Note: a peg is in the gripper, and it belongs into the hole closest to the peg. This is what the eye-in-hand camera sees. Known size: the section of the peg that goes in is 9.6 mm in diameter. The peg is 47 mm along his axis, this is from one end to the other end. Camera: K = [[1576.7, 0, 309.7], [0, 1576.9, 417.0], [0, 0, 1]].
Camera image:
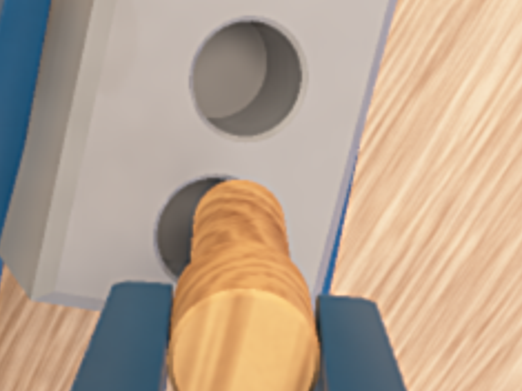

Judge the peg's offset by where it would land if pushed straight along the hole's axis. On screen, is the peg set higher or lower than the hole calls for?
higher
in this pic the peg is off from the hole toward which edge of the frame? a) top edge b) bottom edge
a
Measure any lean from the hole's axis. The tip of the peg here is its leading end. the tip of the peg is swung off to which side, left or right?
right
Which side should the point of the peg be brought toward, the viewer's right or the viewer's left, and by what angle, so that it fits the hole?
The viewer's left, 17°
